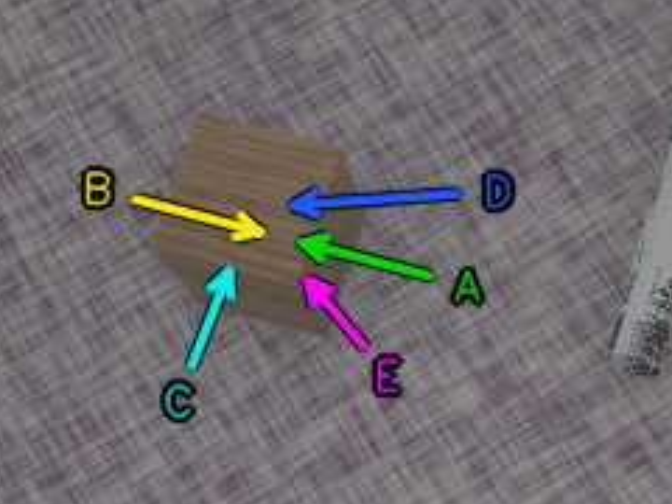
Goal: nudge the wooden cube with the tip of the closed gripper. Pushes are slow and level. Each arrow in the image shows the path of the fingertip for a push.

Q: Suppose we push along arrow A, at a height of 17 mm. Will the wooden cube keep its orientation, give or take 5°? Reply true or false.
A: true

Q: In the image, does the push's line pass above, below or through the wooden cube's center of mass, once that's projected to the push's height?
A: Through it

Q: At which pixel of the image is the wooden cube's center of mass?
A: [266, 231]

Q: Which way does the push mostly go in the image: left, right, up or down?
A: left
